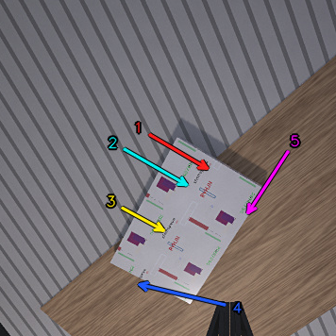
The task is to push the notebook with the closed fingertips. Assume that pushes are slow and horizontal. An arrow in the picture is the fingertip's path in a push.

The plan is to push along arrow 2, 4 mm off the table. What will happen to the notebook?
It slides, and turns clockwise by about 15° (seen from above).
